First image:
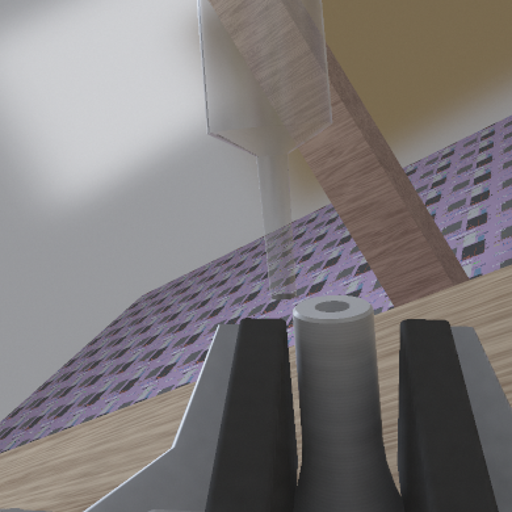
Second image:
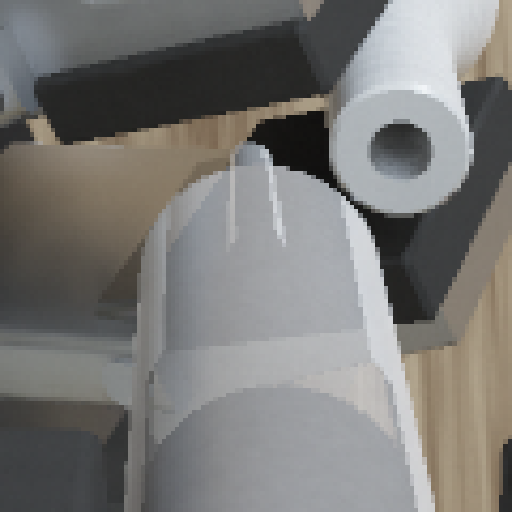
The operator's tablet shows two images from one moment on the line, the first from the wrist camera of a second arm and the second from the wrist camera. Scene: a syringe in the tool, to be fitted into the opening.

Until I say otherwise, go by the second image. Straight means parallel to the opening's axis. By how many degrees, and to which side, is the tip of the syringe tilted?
3° to the left

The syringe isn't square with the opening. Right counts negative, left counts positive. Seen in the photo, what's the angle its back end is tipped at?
-3°

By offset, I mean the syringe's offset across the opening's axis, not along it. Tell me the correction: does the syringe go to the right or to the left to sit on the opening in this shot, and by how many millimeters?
To the right, 10.6 millimeters

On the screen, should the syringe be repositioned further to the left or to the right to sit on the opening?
It should be repositioned further to the right.

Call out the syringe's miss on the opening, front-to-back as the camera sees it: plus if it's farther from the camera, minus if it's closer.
-1.5 mm

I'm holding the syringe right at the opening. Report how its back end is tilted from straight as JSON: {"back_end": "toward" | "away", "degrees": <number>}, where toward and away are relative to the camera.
{"back_end": "toward", "degrees": 2}
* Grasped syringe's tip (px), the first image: (283, 296)
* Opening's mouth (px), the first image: (332, 306)
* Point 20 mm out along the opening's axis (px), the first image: (320, 149)
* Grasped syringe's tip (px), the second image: (250, 161)
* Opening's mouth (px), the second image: (400, 151)
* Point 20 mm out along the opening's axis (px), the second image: (420, 281)
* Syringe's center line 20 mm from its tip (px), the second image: (260, 287)
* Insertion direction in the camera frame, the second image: [0.07, -0.22, 0.97]
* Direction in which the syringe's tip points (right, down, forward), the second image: [0.03, -0.18, 0.98]
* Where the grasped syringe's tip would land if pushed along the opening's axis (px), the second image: (251, 137)
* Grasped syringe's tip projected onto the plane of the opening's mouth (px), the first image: (286, 334)
